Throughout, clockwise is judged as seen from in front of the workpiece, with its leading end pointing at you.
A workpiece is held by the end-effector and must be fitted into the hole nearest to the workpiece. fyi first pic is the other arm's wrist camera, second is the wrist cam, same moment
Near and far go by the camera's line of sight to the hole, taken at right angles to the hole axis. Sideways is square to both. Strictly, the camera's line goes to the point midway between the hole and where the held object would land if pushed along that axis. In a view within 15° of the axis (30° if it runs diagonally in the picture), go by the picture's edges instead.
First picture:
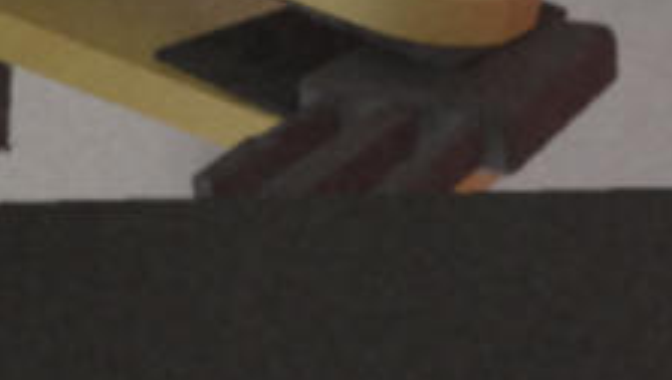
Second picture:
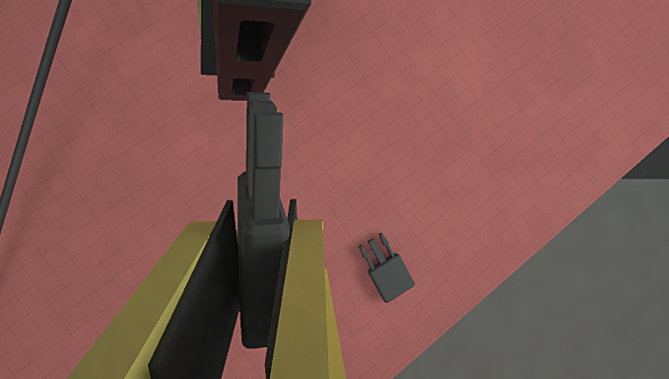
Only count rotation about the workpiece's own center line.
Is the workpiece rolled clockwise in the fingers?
No

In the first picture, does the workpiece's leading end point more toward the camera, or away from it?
Toward
